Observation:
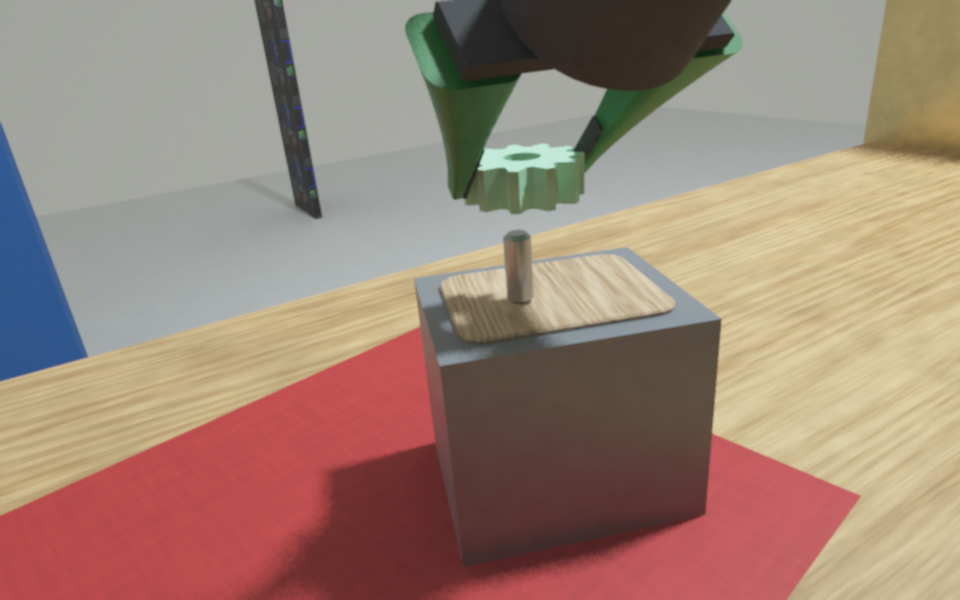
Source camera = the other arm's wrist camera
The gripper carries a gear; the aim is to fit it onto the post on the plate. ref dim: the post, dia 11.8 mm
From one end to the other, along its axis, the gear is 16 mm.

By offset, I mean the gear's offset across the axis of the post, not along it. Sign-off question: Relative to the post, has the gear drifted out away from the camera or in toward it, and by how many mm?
In toward the camera, 2.0 mm

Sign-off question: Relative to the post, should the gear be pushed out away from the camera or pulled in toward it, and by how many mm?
Out away from the camera, 2.0 mm

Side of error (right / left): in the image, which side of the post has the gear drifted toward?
Right

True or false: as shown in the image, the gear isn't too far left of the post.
True

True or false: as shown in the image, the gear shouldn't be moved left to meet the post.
False
